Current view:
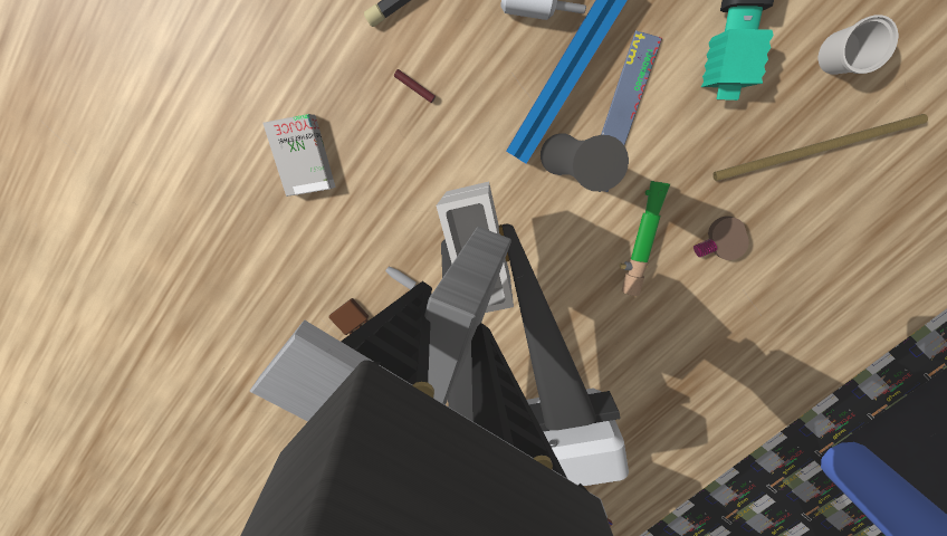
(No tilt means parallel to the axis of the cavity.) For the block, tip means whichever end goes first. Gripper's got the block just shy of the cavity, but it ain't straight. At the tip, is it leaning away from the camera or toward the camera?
Toward
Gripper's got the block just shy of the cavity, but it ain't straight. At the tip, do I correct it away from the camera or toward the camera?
Away
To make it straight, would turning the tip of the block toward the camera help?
No
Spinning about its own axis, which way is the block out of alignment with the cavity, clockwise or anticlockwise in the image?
It's out clockwise.
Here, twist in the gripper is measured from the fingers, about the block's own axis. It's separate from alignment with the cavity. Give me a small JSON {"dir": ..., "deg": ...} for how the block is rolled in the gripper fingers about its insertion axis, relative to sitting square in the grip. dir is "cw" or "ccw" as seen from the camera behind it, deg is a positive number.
{"dir": "ccw", "deg": 26}
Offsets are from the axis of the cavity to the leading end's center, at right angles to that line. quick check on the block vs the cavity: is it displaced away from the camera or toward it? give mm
away from the camera, 2.6 mm
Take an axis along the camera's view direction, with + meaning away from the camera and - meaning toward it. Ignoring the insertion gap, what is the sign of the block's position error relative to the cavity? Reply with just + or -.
+
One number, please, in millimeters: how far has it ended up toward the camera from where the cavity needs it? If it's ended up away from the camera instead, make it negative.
-2.6 mm
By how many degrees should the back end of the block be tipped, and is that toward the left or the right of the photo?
13°, toward the right.
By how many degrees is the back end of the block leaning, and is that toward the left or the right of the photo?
13°, toward the left.
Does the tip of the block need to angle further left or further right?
Further left
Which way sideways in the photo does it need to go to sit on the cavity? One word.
left
